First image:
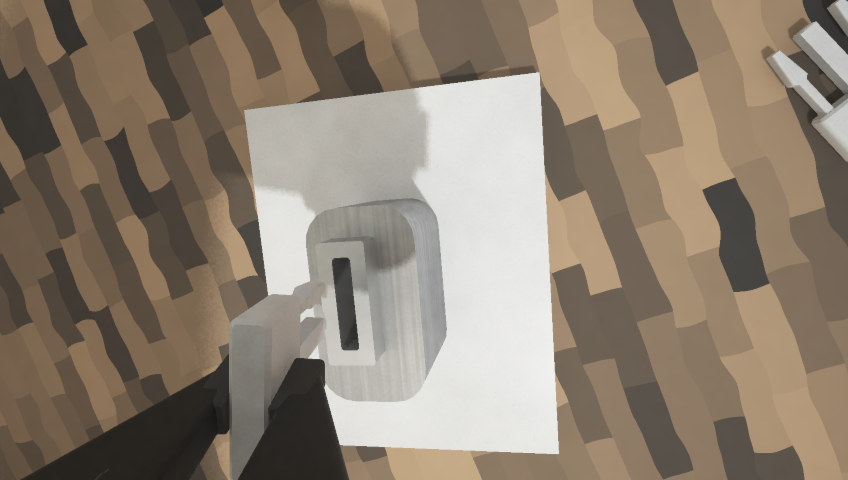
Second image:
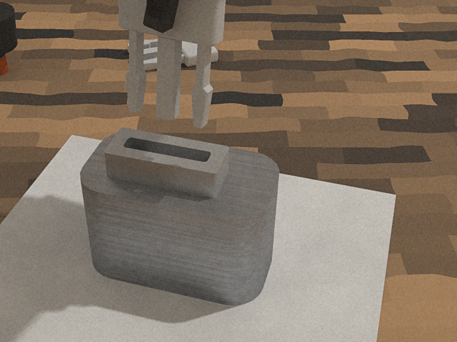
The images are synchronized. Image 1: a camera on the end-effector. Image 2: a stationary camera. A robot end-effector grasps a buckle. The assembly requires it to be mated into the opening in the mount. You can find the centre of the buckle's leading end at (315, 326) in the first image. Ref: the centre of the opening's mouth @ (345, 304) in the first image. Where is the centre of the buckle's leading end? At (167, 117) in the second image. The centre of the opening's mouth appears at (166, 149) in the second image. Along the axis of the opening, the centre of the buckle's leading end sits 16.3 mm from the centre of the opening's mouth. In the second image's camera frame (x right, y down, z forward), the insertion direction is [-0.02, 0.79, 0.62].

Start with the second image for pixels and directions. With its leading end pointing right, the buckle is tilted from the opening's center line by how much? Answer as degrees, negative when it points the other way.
-3.8

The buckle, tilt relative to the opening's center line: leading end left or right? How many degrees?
3.8 degrees left

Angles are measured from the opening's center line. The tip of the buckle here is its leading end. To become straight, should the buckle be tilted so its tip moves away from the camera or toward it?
It should be tilted so its tip moves away from the camera.

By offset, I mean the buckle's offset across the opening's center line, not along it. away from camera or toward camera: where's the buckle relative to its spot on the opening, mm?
toward camera, 4 mm

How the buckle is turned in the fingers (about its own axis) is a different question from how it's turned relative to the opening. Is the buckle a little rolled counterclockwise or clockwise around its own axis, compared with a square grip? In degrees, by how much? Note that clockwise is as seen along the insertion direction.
0.0 degrees

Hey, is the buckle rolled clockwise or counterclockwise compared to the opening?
Clockwise

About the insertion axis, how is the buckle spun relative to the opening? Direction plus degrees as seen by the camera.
CW 7.9°
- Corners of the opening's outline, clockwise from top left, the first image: (331, 258), (349, 257), (359, 350), (341, 350)
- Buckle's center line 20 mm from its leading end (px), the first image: (294, 351)
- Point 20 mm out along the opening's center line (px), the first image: (319, 323)
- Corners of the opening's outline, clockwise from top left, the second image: (128, 136), (211, 152), (206, 162), (122, 146)
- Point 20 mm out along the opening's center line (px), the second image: (164, 101)
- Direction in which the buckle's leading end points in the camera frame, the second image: [-0.07, 0.88, 0.47]
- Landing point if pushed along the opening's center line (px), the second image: (169, 155)
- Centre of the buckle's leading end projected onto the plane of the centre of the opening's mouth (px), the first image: (336, 311)
